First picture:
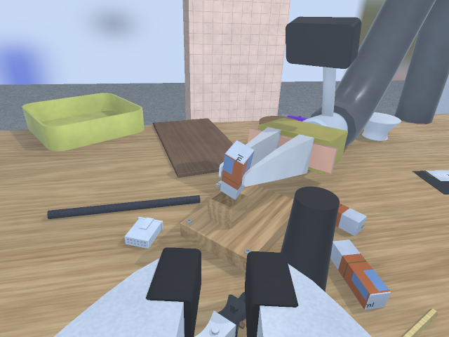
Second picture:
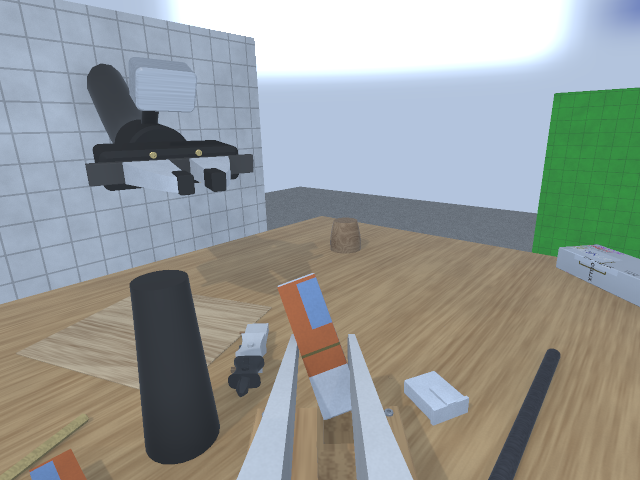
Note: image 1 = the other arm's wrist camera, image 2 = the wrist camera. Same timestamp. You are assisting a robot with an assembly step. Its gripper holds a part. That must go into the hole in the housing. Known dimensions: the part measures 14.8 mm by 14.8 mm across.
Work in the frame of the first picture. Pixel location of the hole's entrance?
[228, 197]
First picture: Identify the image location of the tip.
[232, 189]
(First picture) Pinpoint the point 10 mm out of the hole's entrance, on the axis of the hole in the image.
[228, 187]
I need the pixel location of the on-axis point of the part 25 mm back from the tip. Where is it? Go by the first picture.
[235, 172]
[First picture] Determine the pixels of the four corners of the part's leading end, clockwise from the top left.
[230, 179], [244, 187], [235, 199], [220, 190]
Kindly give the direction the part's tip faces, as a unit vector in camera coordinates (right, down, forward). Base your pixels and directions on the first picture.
[-0.08, 0.55, 0.83]
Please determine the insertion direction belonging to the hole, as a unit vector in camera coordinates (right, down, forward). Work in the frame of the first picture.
[-0.03, 0.89, 0.46]
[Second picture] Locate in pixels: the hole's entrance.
[349, 422]
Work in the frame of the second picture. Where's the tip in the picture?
[342, 407]
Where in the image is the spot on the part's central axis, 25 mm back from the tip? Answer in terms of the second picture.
[319, 343]
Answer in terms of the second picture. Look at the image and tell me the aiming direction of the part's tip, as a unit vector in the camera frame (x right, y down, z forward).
[0.34, 0.93, -0.10]
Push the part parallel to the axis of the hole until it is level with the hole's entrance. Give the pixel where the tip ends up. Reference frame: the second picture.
[342, 426]
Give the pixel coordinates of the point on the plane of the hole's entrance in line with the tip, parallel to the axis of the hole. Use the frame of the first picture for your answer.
[232, 198]
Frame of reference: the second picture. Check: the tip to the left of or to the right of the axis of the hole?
left
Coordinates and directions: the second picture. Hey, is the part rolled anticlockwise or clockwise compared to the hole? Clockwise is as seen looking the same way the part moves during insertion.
anticlockwise
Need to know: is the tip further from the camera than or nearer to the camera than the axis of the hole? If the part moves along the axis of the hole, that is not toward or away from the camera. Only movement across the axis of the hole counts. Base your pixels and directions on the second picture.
nearer
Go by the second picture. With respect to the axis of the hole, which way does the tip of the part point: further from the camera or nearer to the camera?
nearer
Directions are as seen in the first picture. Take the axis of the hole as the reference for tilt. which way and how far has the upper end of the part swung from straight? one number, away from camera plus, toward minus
-29°
